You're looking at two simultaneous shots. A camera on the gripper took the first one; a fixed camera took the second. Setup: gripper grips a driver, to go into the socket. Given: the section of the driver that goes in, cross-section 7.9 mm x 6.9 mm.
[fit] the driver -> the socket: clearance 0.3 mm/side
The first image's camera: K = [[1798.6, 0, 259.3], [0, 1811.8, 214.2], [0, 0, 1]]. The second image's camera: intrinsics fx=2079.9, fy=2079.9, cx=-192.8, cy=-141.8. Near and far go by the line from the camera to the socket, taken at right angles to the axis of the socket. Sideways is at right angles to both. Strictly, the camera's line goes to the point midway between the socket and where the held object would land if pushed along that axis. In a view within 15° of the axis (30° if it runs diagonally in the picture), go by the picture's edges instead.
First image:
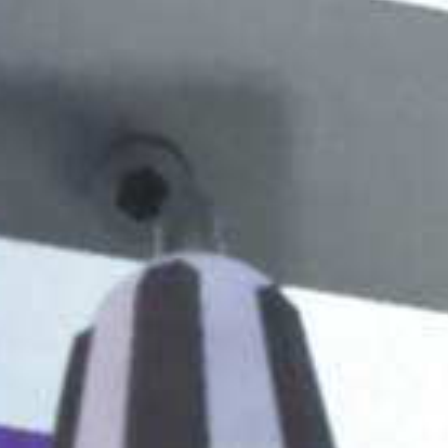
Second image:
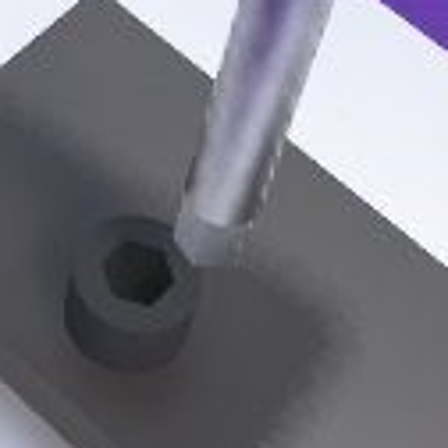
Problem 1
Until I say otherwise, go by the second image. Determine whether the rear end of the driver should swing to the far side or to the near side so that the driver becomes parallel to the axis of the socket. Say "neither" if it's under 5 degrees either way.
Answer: neither

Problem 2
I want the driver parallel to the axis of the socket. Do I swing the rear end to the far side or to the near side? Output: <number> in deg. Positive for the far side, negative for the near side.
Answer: 0

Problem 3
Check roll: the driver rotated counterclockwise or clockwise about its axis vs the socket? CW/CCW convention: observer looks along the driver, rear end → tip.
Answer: Counterclockwise

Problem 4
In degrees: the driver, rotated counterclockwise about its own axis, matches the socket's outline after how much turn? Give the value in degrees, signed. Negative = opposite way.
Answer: -17
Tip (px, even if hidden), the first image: [188, 212]
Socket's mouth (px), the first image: [142, 194]
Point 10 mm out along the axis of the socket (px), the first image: [141, 209]
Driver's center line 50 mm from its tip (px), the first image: [191, 309]
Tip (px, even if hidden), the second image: [209, 239]
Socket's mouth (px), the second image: [137, 272]
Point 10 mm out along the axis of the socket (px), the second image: [149, 229]
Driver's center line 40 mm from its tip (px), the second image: [278, 25]
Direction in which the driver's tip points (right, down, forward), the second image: [0.00, 0.62, 0.78]
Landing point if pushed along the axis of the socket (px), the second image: [188, 301]
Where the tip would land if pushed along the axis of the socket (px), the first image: [187, 192]

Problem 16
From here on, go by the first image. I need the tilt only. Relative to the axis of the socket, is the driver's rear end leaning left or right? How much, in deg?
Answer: 0 degrees
